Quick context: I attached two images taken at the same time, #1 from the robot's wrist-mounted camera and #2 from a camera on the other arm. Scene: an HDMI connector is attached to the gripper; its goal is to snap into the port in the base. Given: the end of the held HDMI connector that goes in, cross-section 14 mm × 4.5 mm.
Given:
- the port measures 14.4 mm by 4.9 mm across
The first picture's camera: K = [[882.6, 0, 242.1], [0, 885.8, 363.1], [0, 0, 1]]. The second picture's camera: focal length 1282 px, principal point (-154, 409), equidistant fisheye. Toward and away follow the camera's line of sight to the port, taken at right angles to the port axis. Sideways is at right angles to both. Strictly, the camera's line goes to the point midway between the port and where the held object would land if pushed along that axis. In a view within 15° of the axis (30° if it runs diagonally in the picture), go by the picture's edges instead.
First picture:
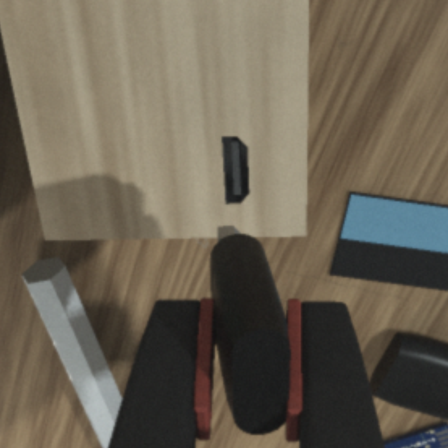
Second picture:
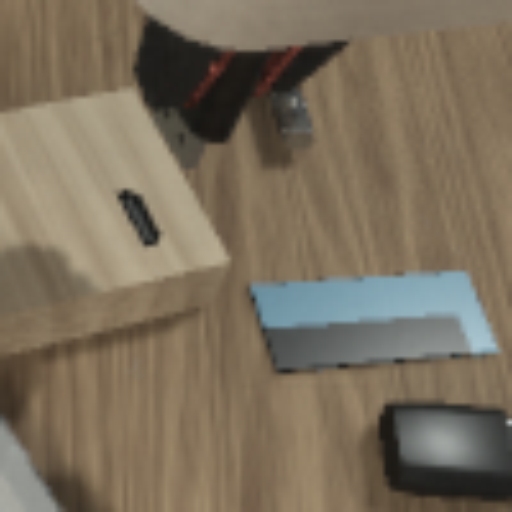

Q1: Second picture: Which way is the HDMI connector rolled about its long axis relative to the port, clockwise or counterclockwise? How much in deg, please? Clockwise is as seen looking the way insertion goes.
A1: Clockwise, 2°

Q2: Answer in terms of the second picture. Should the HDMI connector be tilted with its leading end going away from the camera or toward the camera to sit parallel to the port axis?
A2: Away

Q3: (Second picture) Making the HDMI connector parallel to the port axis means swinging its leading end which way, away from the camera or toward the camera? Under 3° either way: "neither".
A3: Away

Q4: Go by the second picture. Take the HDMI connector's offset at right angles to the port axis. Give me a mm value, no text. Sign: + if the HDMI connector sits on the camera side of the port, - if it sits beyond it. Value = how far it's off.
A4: 3

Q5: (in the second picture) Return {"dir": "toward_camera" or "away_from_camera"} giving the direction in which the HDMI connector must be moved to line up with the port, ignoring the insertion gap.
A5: {"dir": "away_from_camera"}

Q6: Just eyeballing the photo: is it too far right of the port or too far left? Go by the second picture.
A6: It's too far right.

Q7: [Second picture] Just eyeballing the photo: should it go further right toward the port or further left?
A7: It should go further left.

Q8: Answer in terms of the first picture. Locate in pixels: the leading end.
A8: (230, 261)

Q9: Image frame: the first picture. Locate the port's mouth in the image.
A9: (236, 171)

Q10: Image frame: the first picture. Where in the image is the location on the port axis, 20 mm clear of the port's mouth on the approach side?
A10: (232, 225)

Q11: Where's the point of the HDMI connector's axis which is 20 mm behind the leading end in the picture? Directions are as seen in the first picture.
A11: (246, 323)

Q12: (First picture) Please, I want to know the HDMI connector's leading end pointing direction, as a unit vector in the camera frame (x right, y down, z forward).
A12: [-0.13, -0.57, 0.81]

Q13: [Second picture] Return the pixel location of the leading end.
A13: (176, 143)

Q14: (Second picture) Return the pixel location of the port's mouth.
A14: (140, 217)

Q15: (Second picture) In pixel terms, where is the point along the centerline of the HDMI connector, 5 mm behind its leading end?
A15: (185, 123)

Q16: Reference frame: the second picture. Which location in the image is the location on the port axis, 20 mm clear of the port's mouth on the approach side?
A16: (162, 152)

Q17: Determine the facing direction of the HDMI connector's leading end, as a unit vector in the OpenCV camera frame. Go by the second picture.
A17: [-0.16, 0.59, 0.79]

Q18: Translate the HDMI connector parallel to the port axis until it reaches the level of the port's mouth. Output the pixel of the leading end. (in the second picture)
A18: (146, 230)

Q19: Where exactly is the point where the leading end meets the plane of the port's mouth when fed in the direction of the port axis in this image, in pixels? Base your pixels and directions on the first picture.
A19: (236, 186)
